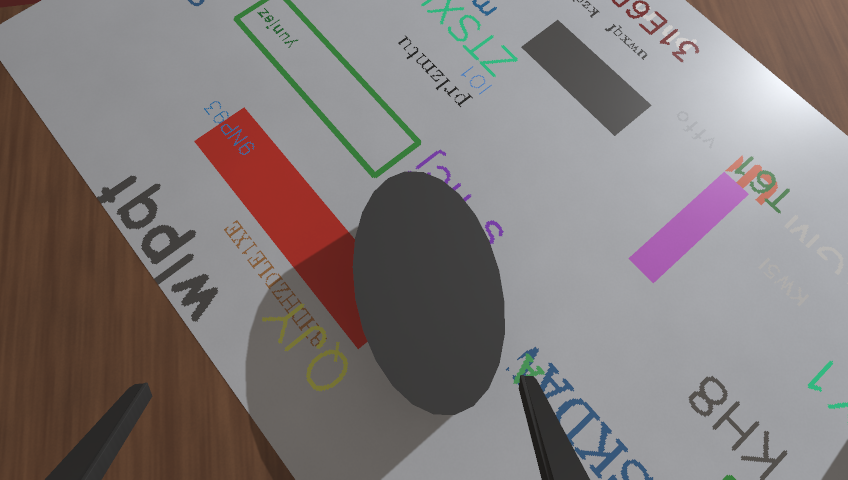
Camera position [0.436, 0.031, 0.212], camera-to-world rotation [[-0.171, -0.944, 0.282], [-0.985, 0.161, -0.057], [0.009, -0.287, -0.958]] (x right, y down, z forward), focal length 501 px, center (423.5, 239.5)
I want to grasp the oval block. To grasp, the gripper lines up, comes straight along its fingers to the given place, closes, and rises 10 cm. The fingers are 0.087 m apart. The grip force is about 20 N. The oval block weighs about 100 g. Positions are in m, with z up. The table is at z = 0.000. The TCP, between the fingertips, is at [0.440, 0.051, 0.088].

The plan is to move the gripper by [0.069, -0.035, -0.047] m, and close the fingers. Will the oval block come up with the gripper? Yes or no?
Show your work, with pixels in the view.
Open fingertips: [309, 180] and [544, 177]
Their height above the table: 0.041 m
Way in: clear.
Between the pads: nothing. They close 0.015 m to the side of it.
Answer: No

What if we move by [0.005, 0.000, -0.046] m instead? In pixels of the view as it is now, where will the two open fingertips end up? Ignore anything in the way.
[223, 372] and [488, 367]

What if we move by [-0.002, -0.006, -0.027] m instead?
[220, 394] and [523, 388]

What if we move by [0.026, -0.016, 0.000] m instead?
[212, 272] and [556, 266]

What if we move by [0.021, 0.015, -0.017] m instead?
[125, 321] and [437, 315]

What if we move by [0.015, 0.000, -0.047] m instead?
[222, 342] and [482, 337]

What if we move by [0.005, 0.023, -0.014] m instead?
[90, 386] and [421, 379]
